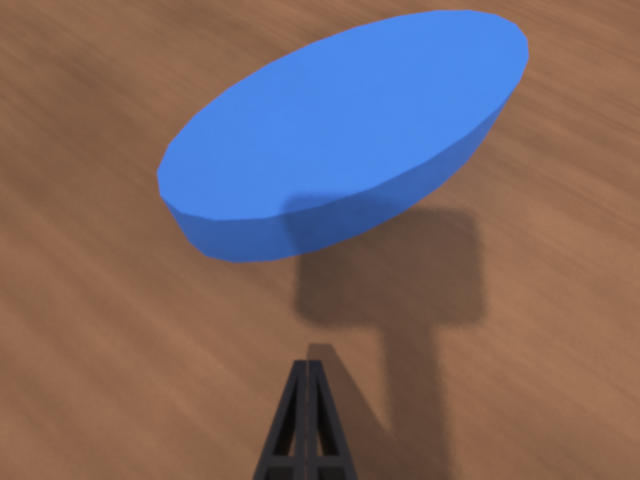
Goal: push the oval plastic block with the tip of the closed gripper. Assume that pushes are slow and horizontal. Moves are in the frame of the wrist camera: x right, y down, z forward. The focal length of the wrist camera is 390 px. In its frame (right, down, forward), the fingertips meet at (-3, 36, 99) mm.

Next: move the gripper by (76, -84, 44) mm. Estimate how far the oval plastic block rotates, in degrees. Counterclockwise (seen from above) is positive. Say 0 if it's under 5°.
0
